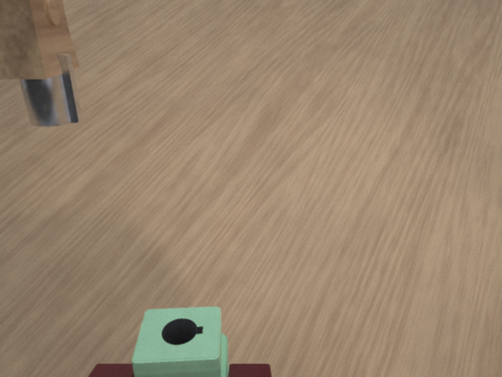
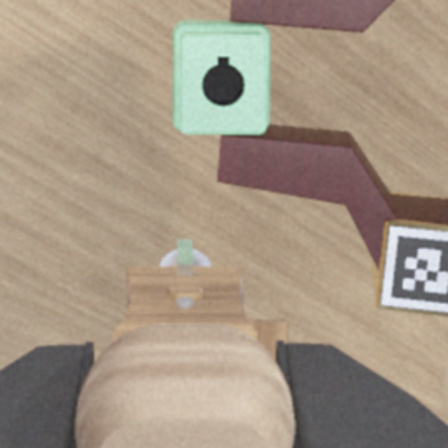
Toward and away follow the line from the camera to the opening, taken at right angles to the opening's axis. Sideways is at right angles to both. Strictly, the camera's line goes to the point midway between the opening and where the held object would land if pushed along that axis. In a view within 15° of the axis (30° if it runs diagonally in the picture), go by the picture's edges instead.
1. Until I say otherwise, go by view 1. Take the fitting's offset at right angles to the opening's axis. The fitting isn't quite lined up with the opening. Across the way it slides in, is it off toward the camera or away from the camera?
away
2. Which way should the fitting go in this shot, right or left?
It should go right.
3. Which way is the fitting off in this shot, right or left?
It's off to the left.
